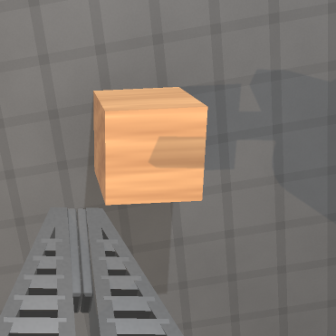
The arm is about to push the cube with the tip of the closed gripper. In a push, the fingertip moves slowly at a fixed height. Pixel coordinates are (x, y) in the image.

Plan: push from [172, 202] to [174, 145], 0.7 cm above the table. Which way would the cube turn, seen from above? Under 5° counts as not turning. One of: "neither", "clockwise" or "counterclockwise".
counterclockwise
